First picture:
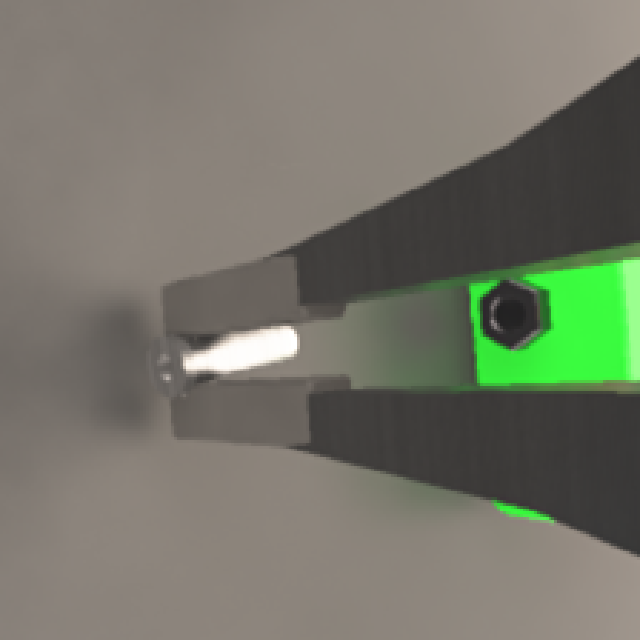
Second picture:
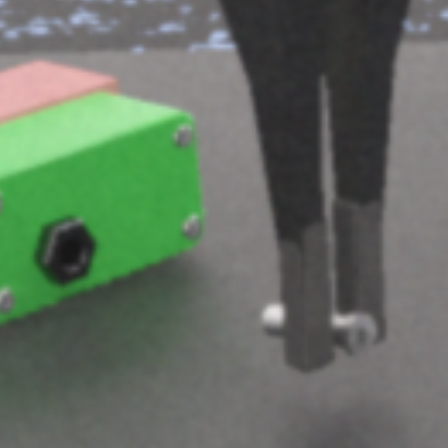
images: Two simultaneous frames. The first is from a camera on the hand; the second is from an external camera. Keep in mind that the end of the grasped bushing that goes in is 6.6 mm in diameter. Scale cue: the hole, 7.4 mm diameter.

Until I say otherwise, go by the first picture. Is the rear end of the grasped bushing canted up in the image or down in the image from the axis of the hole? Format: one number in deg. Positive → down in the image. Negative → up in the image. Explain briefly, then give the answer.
Tip at [281, 341]
20 mm back along its center line: [188, 362]
If it were straight, that would be at [181, 353]
The difference has a component of 10.4 px down in the image
At about 6.8 px/mm, that's 10.4 / 6.8 = 1.5 mm
Its rear end leans asin(1.5 / 20) = 4° that way, so its tip points up in the image
=> 4

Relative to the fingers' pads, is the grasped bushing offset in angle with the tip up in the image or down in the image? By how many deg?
6° up
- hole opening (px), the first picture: [507, 314]
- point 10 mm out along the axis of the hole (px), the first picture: [479, 317]
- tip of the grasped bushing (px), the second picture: [272, 320]
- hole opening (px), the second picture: [72, 253]
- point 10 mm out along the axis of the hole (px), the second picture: [103, 262]
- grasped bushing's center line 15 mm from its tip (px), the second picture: [327, 329]
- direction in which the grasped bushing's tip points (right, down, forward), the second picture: [-0.82, -0.18, 0.55]
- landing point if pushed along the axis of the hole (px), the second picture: [74, 262]
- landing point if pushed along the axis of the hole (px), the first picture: [498, 316]

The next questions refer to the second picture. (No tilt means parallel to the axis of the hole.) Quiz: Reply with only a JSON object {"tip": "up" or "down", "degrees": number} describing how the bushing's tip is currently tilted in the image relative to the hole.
{"tip": "down", "degrees": 6}

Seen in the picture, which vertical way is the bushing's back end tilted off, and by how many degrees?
Up, 6°
